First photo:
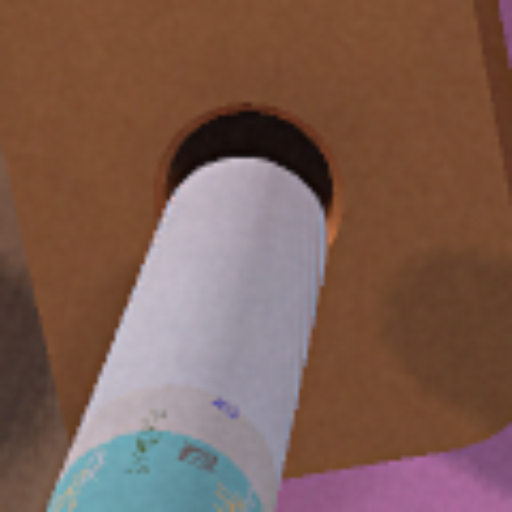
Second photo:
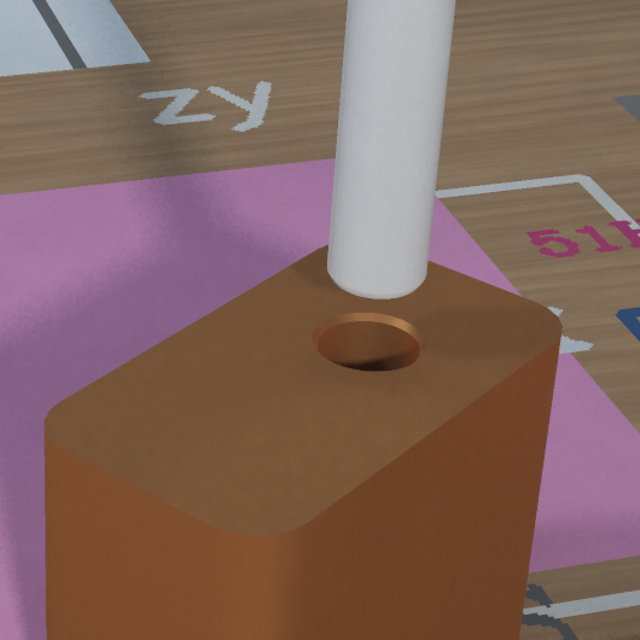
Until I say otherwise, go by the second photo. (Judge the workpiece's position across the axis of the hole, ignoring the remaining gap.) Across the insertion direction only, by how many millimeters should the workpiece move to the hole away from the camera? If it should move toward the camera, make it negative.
-0.7 mm
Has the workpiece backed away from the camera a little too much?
Yes
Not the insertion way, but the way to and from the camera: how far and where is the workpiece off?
0.7 mm too far from the camera
